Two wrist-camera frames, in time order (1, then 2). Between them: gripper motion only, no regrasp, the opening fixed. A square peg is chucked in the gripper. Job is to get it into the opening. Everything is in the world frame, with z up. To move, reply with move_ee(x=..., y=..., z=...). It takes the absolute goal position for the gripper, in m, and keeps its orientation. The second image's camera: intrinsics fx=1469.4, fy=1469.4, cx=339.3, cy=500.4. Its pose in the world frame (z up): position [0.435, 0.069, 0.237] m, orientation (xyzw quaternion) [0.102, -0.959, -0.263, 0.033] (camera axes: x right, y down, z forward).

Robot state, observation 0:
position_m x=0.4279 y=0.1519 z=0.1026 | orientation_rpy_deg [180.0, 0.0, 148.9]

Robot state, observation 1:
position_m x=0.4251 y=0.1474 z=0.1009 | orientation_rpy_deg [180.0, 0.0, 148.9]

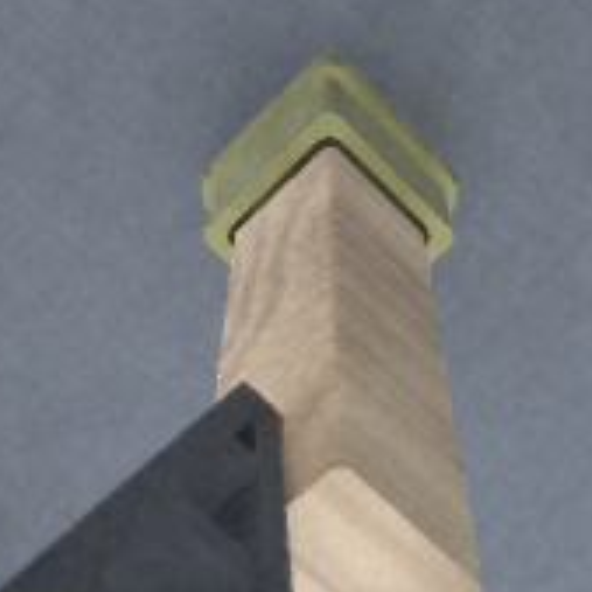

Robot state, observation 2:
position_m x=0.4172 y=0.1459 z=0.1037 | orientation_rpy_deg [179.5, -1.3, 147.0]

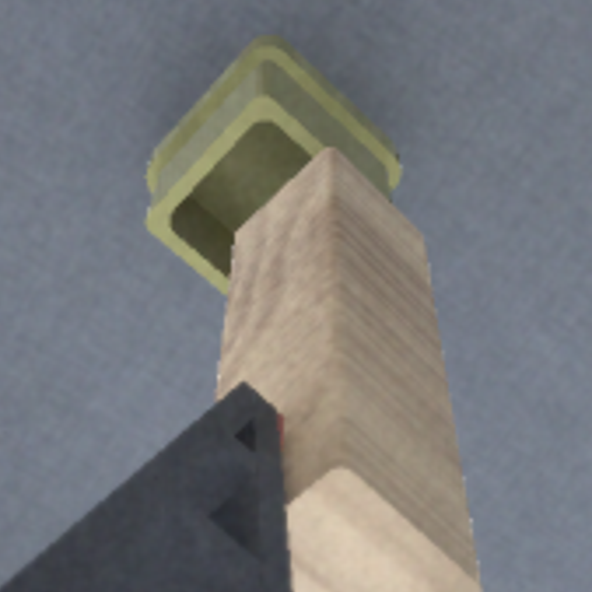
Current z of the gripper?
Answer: 0.1037 m
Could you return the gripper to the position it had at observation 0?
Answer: move_ee(x=0.4279, y=0.1519, z=0.1026)
